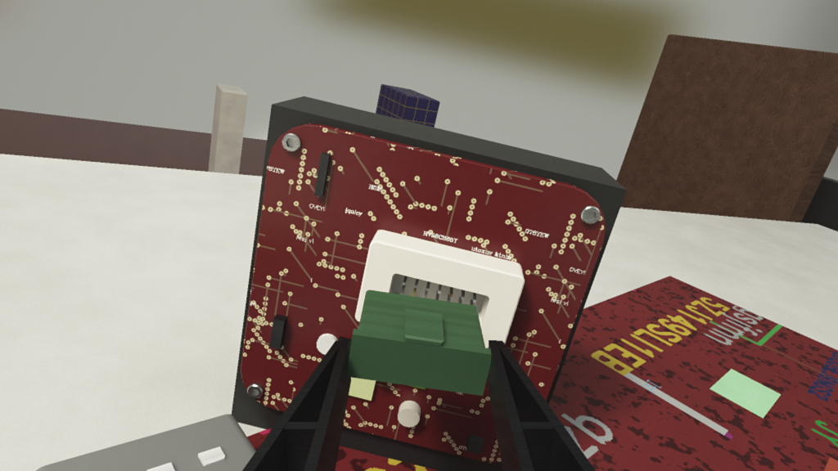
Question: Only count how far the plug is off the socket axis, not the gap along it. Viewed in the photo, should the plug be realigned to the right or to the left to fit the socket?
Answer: Right

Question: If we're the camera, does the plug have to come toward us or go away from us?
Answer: away from us

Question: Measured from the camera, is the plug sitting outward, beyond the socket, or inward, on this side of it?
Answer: Inward

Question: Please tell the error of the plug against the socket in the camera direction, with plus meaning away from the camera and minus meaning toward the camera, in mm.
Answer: -3.8 mm

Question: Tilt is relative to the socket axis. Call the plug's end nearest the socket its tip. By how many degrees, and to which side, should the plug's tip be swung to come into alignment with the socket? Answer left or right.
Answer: 6 degrees, right

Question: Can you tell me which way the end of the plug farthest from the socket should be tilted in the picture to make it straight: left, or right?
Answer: Left

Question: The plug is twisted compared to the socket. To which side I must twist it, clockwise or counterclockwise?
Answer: Clockwise

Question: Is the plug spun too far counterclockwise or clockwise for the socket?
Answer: Counterclockwise

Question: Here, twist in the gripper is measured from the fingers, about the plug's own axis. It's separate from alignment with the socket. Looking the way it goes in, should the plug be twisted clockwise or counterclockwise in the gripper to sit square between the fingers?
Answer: It should be twisted counterclockwise in the gripper.
